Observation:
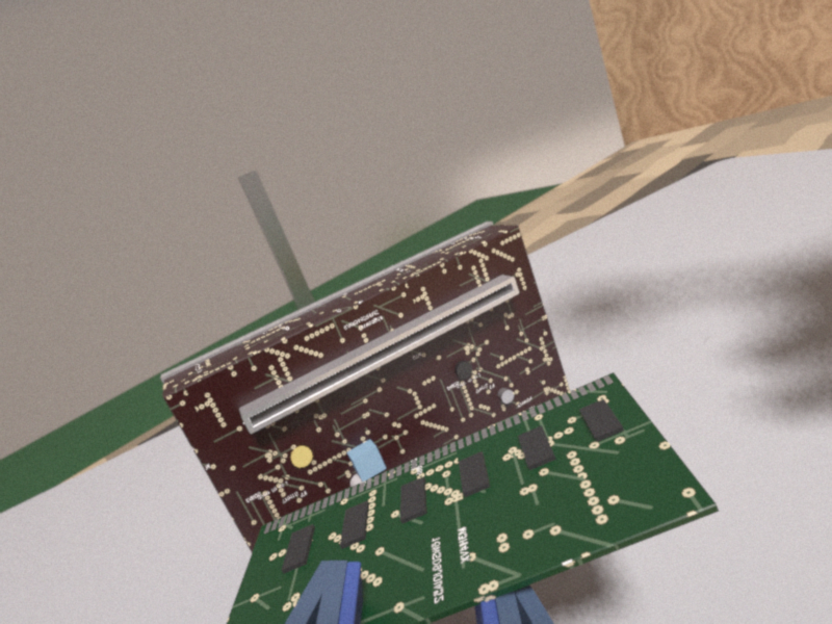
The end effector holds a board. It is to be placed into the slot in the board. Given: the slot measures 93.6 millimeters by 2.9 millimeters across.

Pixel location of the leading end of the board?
[430, 454]
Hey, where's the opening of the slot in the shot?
[391, 349]
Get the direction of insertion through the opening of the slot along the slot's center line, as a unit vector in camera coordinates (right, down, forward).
[-0.38, -0.16, 0.91]
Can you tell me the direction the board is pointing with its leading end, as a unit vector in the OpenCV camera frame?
[0.00, -0.33, 0.94]
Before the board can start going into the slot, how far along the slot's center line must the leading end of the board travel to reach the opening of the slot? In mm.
47 mm
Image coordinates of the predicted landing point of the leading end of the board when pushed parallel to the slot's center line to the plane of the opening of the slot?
[369, 396]
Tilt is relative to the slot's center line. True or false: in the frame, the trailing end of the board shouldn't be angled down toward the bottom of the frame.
True
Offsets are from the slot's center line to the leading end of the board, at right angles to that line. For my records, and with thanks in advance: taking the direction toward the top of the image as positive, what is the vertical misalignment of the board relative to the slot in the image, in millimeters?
-14 mm
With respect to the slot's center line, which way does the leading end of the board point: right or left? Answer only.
right
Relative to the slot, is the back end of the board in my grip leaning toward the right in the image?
No
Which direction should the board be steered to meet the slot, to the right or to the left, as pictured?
It should be steered to the right.
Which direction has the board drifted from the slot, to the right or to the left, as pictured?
It has drifted to the left.
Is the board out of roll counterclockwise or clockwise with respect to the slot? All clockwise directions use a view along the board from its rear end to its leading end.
counterclockwise
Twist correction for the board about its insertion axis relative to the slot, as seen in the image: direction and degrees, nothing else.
clockwise 7°
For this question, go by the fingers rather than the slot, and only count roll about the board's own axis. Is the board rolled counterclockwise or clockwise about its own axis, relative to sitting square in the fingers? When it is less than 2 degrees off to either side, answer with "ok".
counterclockwise
